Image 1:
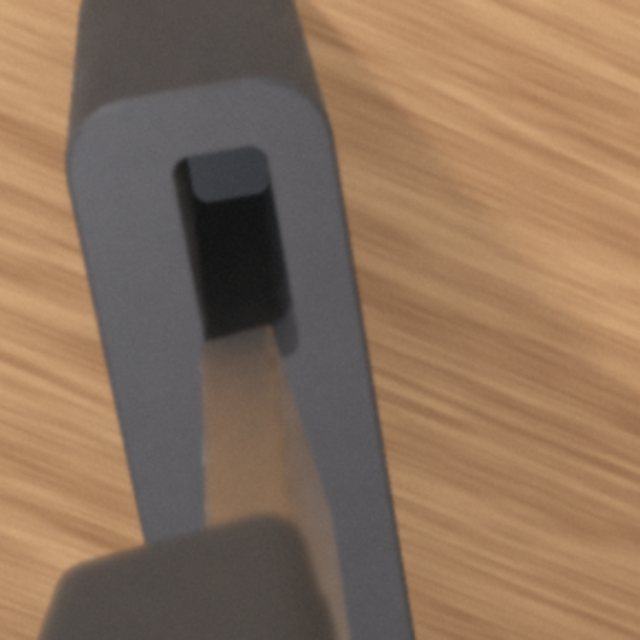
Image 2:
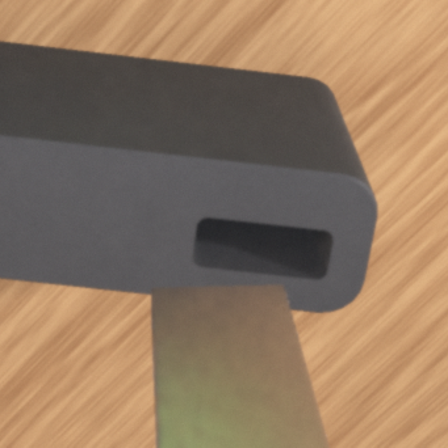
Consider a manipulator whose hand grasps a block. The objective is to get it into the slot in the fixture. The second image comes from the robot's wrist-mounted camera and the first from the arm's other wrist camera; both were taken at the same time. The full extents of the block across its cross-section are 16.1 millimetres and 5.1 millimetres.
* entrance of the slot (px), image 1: [237, 258]
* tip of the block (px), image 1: [267, 430]
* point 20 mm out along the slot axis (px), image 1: [252, 380]
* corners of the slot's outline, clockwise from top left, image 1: [169, 159], [265, 142], [302, 354], [210, 370]
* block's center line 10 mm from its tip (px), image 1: [273, 500]
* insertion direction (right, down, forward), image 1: [0.00, -0.33, 0.94]
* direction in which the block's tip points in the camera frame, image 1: [0.03, -0.29, 0.96]
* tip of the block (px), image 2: [217, 303]
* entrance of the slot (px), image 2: [262, 248]
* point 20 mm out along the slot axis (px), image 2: [274, 327]
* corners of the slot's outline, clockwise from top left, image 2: [198, 216], [335, 231], [325, 280], [191, 266]
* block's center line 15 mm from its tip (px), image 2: [228, 372]
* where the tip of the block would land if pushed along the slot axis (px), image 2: [213, 245]
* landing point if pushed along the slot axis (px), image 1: [253, 332]
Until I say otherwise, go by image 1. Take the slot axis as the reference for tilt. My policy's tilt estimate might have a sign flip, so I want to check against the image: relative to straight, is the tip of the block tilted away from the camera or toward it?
The tip is tilted away from the camera.
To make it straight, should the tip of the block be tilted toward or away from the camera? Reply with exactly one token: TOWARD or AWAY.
TOWARD
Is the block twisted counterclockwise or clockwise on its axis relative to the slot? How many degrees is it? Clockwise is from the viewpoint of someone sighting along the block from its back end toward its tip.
7° counterclockwise
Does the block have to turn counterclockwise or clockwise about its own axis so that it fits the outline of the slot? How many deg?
7° clockwise
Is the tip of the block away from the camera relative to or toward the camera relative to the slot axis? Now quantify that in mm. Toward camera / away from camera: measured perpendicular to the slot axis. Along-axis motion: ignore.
6.6 mm away
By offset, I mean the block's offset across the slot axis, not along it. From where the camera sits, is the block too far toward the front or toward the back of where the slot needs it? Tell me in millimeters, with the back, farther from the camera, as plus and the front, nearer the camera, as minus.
+6.6 mm
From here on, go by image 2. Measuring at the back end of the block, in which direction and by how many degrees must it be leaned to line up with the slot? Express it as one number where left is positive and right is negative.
+3°
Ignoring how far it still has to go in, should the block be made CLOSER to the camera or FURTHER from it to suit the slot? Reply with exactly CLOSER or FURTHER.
FURTHER
